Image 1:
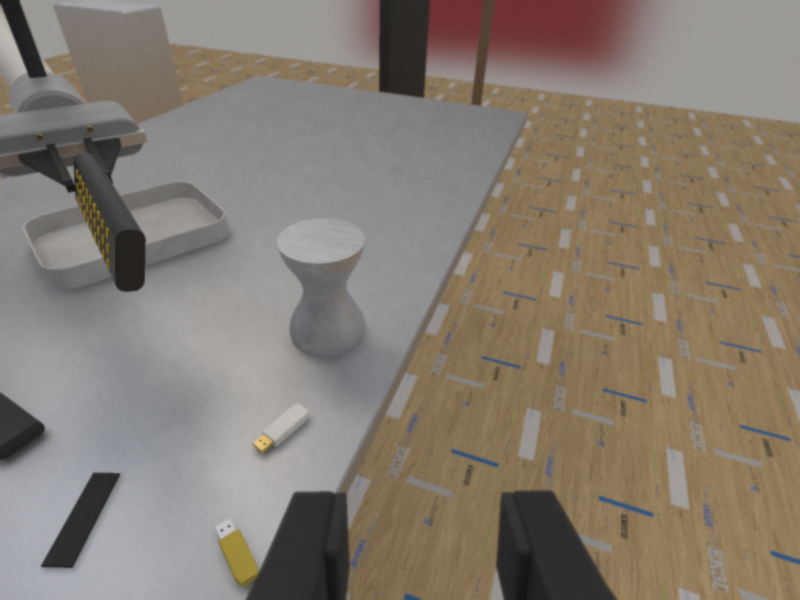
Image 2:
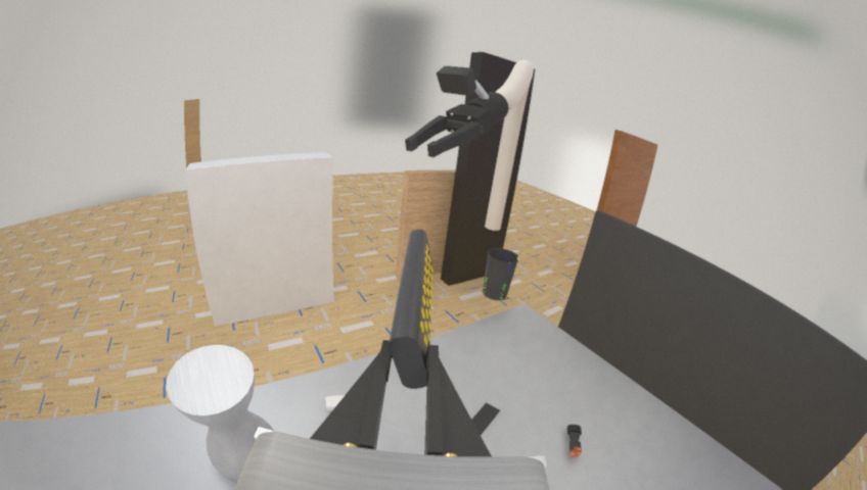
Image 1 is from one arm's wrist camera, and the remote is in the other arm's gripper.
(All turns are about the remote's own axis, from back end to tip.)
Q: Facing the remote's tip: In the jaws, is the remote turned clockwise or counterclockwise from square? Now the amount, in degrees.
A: Clockwise, 17°
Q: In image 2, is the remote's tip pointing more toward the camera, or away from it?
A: Away
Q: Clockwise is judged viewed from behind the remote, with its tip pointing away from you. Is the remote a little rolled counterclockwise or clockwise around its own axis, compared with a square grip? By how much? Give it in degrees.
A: Counterclockwise, 17°
